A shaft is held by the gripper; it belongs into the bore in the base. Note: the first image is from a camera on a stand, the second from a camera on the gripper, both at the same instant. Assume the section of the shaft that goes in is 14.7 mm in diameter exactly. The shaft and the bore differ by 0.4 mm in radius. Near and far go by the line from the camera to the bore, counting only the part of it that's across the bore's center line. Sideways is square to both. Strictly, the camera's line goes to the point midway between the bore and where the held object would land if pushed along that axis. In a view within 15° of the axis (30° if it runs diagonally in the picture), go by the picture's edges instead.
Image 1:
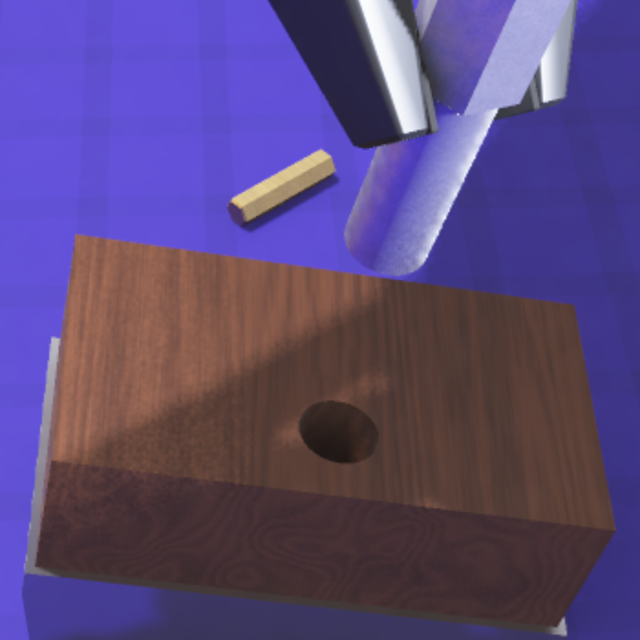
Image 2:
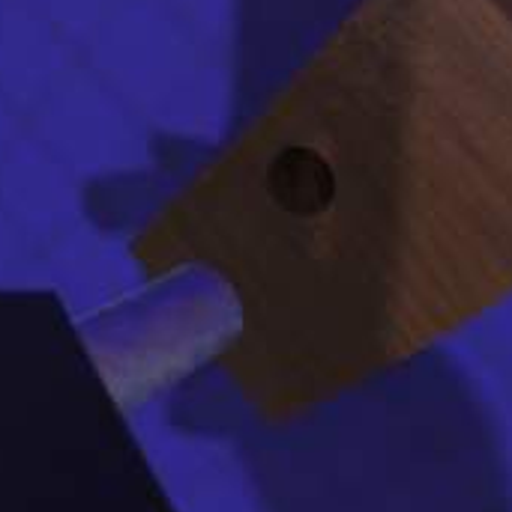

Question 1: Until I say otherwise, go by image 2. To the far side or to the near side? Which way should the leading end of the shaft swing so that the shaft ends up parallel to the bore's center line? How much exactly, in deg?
far side, 1°
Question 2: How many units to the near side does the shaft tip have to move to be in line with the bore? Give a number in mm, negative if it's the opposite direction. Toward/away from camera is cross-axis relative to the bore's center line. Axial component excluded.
-1.9
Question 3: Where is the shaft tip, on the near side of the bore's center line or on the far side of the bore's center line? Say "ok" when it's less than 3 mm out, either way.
ok
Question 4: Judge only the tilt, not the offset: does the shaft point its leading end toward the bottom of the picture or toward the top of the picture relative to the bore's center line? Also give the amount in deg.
down, 8°
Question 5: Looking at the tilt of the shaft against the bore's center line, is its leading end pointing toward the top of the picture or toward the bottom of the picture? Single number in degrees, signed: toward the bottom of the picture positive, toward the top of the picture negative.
8
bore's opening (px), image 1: [338, 431]
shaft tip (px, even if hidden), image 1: [383, 247]
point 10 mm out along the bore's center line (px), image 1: [351, 396]
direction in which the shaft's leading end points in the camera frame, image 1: [-0.19, 0.53, 0.83]
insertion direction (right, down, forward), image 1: [-0.17, 0.64, 0.75]
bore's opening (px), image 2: [300, 181]
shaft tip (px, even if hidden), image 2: [211, 302]
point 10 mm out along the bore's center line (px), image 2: [277, 202]
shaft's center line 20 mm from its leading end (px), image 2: [117, 357]
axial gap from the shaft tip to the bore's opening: 42.1 mm
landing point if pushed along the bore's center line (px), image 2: [323, 194]
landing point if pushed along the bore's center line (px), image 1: [326, 410]
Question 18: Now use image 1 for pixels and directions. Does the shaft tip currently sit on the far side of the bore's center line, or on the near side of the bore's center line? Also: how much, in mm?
far side, 4.2 mm
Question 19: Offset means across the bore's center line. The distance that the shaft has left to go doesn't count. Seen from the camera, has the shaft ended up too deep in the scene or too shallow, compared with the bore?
Too deep
